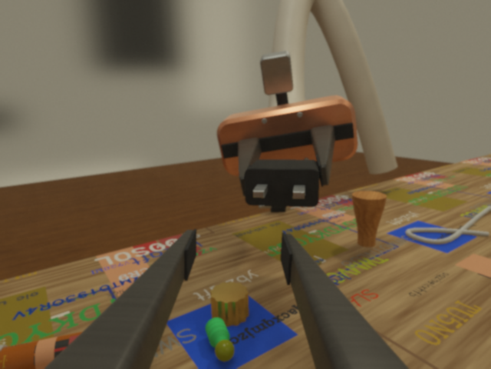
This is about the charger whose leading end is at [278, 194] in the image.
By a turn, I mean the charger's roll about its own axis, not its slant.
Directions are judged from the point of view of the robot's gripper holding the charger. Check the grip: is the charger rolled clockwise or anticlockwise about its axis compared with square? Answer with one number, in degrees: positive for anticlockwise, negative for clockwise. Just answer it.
+9
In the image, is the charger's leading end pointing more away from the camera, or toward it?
Toward
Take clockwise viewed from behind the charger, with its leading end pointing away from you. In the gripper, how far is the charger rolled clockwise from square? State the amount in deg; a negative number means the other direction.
-9
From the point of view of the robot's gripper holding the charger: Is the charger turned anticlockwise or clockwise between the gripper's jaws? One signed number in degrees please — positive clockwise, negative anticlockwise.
-9
